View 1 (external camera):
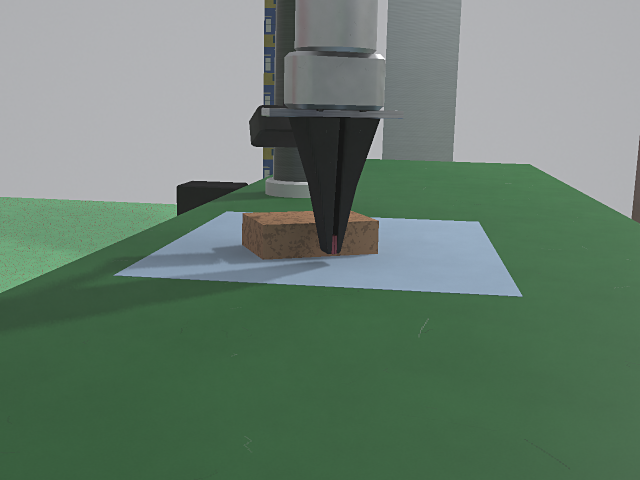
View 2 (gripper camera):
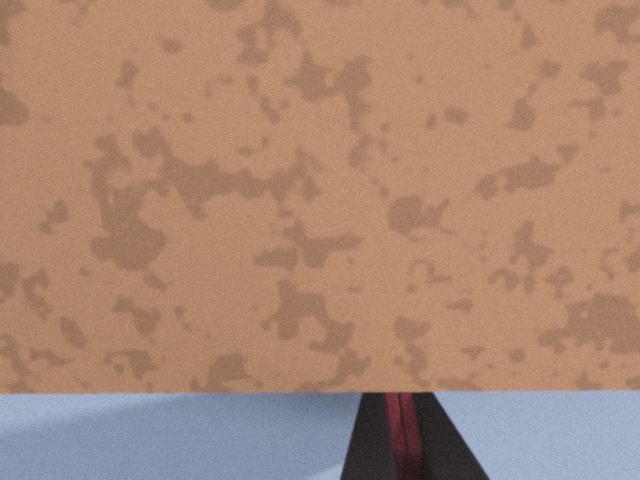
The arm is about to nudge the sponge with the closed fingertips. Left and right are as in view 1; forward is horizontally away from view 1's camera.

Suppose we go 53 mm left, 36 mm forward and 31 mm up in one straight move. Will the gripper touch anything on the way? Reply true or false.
true
